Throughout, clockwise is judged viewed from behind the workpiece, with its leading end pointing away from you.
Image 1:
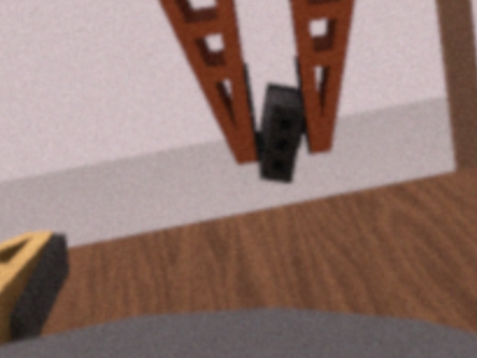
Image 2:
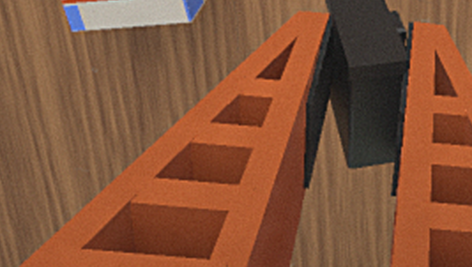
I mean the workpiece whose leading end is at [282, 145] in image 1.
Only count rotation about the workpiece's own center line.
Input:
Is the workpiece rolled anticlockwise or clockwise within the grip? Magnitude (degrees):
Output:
18° anticlockwise
